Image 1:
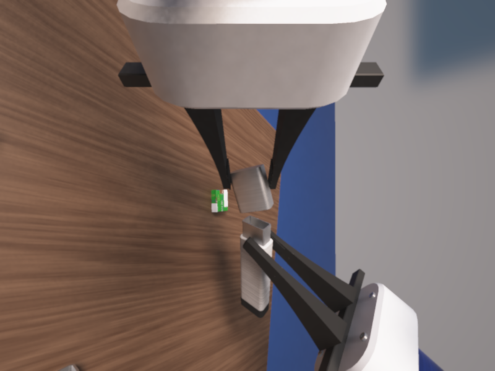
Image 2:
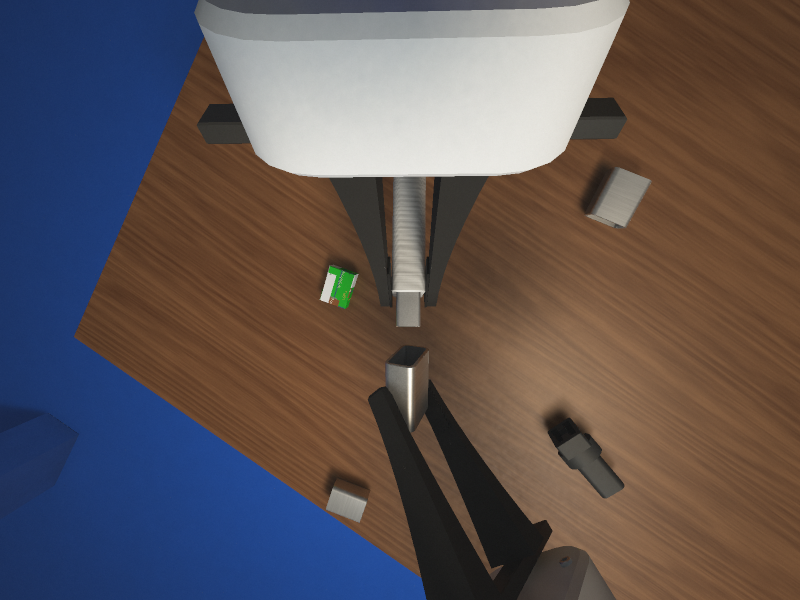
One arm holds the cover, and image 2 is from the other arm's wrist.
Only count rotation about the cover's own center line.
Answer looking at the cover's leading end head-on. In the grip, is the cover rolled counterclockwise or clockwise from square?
Counterclockwise

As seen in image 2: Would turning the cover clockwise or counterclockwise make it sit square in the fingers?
Clockwise
